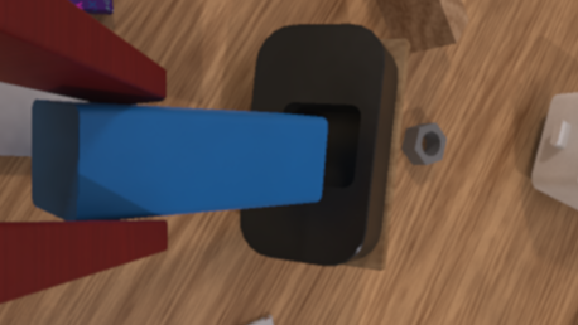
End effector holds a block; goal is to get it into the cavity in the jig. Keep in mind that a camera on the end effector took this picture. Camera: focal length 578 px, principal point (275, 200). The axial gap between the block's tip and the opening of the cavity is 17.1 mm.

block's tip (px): (294, 156)
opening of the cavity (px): (317, 144)
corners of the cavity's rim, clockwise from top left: (283, 101), (362, 104), (353, 189), (275, 181)
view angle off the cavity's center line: 20°
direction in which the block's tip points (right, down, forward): [0.73, -0.06, 0.68]
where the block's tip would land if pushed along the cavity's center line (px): (313, 161)

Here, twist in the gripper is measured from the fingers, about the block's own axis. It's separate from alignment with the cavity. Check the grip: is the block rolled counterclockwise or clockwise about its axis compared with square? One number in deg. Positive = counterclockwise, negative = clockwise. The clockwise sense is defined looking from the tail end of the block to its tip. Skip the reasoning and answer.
-12

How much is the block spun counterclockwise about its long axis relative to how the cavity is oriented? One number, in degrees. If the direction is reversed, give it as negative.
-4

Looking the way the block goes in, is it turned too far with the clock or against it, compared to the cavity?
With it

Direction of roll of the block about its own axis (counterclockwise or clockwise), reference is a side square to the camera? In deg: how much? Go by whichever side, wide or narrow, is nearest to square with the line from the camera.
clockwise, 7°

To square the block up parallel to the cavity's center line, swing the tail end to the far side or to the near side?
near side

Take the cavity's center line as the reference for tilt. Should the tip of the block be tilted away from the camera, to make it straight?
Yes
